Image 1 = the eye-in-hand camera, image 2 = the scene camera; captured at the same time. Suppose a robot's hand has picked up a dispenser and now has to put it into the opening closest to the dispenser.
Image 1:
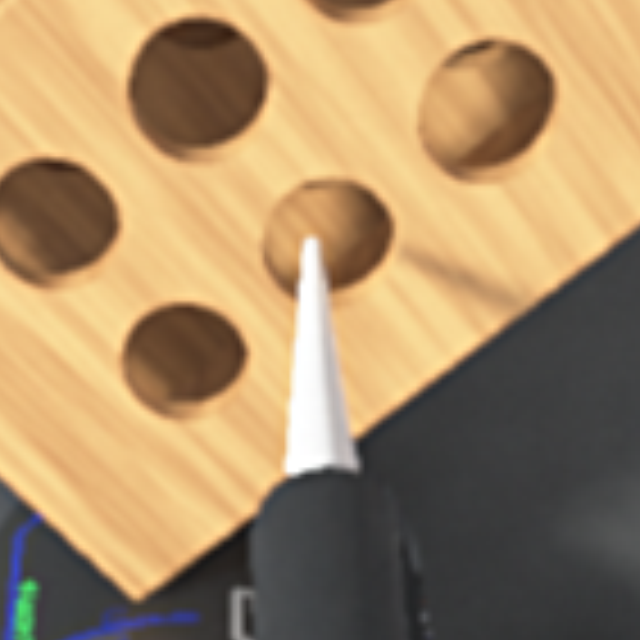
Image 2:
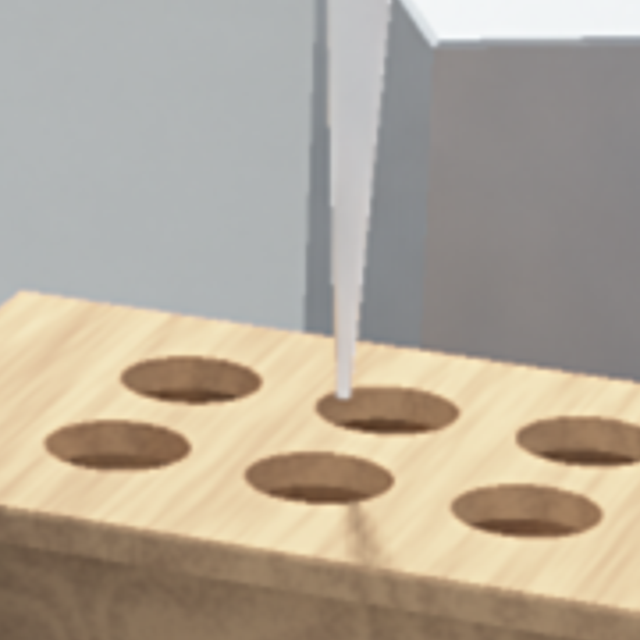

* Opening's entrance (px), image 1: (329, 244)
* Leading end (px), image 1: (312, 245)
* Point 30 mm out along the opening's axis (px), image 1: (347, 461)
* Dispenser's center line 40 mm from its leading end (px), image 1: (326, 555)
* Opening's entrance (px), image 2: (319, 477)
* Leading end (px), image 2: (343, 395)
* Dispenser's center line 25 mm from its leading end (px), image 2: (356, 58)
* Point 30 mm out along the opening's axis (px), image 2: (333, 74)
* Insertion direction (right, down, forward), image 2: [-0.01, 0.96, 0.29]
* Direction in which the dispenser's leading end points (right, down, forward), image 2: [-0.01, 0.96, 0.28]
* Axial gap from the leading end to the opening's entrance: 5.3 mm
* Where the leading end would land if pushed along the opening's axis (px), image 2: (340, 465)
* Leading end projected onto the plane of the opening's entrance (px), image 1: (310, 211)

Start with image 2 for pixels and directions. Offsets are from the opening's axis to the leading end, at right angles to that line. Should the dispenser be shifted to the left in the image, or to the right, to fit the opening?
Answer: It should be shifted to the left.

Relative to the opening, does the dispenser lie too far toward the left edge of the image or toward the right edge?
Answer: It lies too far toward the right edge.

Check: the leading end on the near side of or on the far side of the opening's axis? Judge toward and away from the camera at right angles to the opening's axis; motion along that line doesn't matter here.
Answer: Far side

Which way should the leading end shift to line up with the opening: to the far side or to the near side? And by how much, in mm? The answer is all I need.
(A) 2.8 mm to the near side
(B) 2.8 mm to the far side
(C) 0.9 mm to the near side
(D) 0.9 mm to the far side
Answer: A
